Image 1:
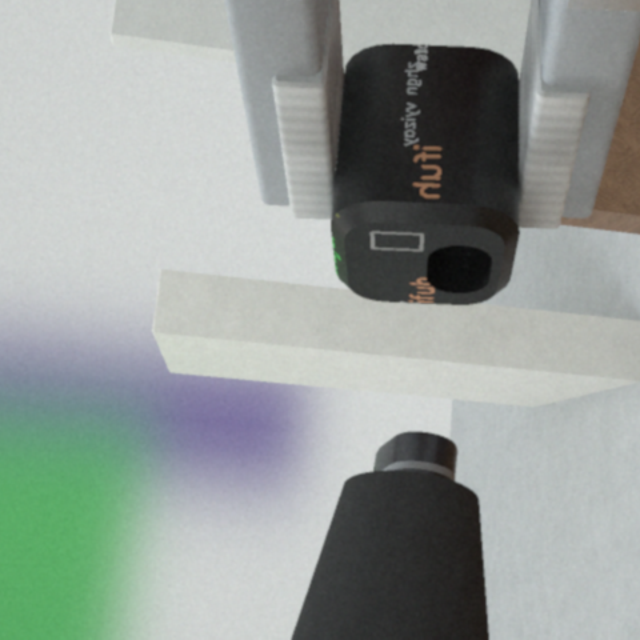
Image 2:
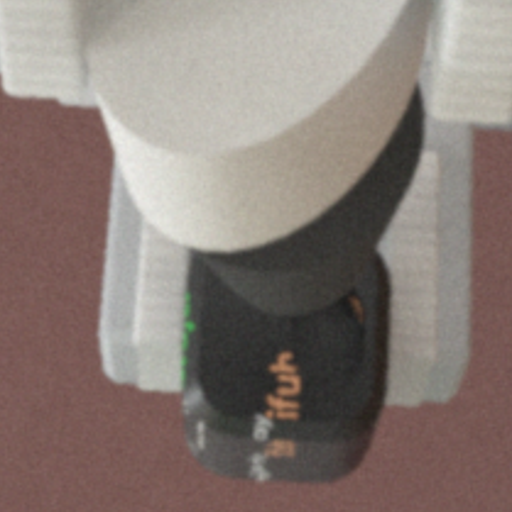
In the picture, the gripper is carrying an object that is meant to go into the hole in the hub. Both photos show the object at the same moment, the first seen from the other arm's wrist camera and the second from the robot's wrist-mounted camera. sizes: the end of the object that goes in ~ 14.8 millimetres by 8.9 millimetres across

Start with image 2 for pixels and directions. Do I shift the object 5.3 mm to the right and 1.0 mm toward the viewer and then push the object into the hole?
No. Tilt the object's rear end 4.9° to the right, pivoting on its tip. Roll it 22.6° anticlockwise, as seen from its rear end. Then make that move, and slide it straight in.
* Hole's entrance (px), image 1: (458, 270)
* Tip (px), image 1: (416, 448)
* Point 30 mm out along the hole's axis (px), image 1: (453, 463)
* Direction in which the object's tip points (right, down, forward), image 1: [0.13, -0.87, 0.48]
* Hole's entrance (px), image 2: (327, 334)
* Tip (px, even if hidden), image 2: (298, 254)
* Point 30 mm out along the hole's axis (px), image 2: (342, 266)
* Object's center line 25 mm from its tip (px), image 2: (288, 176)
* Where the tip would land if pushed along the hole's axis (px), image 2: (289, 320)
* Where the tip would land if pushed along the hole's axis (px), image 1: (424, 263)
